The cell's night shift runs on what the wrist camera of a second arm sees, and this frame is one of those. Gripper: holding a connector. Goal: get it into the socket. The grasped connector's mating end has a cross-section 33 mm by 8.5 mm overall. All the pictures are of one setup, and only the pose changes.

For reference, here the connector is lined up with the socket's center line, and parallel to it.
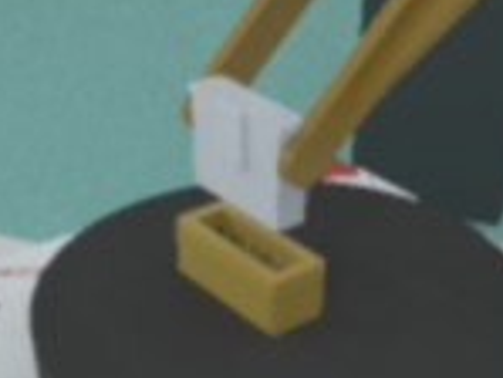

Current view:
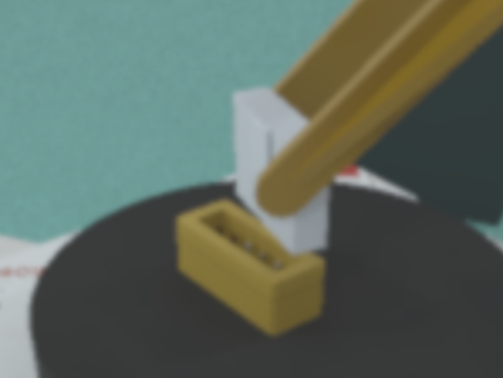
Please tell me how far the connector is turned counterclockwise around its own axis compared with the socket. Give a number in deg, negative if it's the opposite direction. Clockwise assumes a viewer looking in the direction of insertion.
-14

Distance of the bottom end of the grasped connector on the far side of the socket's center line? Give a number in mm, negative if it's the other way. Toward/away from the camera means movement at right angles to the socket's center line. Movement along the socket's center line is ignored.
-10

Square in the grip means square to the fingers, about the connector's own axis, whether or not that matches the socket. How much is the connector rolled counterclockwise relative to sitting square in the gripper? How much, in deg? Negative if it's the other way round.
25

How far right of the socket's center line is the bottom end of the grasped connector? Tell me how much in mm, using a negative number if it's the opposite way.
8

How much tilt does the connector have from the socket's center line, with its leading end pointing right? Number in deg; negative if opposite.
0

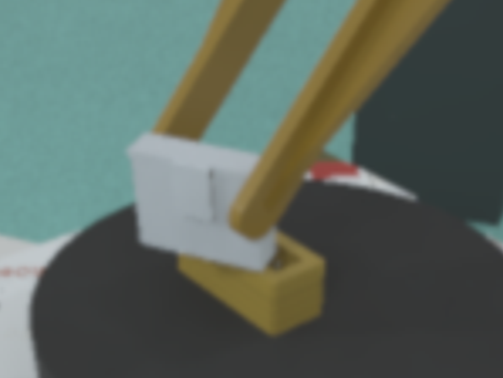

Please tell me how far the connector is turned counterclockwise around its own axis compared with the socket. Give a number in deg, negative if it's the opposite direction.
27

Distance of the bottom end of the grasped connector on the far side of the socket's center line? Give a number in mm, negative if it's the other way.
-8

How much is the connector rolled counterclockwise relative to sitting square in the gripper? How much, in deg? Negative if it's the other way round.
27

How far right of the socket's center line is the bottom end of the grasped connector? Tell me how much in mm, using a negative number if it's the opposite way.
-10

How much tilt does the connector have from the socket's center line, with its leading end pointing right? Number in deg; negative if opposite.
2

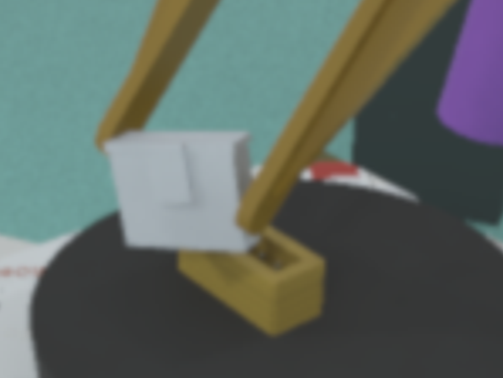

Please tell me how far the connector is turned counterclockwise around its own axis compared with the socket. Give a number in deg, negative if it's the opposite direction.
27

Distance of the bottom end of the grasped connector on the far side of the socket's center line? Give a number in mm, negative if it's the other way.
-10

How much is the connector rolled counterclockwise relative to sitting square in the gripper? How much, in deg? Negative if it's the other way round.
9

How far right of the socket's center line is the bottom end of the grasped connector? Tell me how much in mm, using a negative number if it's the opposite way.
-14

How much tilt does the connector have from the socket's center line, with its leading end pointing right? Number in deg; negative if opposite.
7

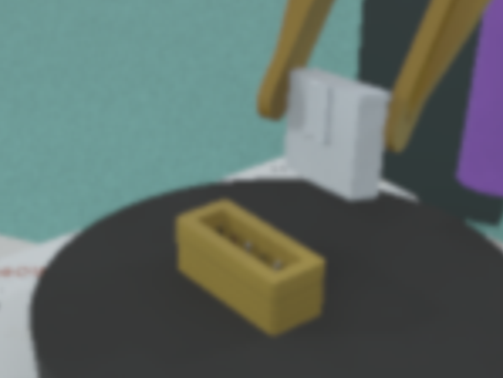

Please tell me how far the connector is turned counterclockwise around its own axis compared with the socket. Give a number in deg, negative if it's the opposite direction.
-10

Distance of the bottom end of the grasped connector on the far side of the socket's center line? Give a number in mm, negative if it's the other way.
19

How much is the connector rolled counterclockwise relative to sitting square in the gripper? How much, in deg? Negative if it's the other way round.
-32

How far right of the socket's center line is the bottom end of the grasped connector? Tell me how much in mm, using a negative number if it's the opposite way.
21

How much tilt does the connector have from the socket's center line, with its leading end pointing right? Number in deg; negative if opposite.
-1

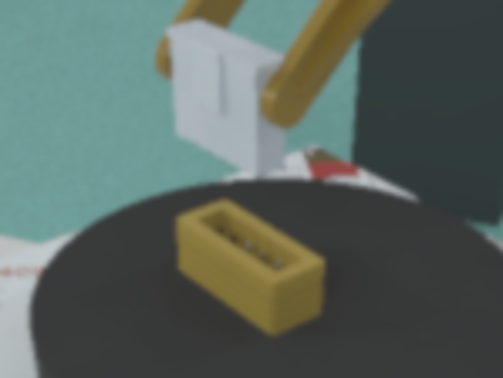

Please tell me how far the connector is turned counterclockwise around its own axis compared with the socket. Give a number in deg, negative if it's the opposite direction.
-1

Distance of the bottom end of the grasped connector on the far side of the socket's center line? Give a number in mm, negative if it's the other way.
1

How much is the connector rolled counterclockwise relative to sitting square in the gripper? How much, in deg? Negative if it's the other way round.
-4

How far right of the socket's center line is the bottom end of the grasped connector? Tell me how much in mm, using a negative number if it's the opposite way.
-5

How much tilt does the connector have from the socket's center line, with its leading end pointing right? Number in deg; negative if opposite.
1

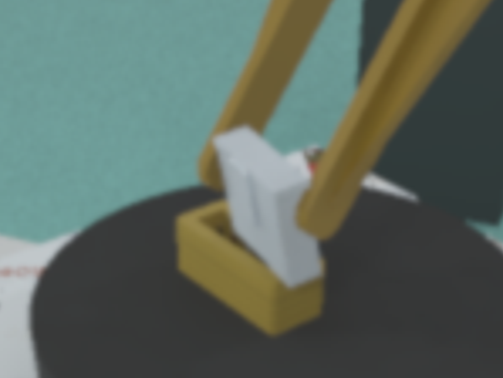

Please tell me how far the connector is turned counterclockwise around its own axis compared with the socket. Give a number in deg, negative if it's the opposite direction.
-14

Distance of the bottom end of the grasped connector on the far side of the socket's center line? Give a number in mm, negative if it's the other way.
-9

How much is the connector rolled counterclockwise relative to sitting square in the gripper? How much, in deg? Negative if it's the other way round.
-14

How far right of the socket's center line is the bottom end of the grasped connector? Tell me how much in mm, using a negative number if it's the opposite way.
7

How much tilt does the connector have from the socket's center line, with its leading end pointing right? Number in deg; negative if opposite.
10

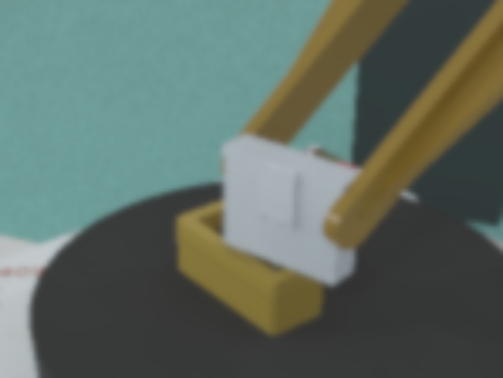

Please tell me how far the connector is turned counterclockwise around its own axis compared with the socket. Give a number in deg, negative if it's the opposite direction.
14

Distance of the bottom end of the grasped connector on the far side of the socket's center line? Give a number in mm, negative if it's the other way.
-11

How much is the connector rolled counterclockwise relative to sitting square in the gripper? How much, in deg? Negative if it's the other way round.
14

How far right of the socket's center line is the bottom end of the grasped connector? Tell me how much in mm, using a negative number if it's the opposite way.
10

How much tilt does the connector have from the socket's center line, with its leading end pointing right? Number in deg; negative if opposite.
-1
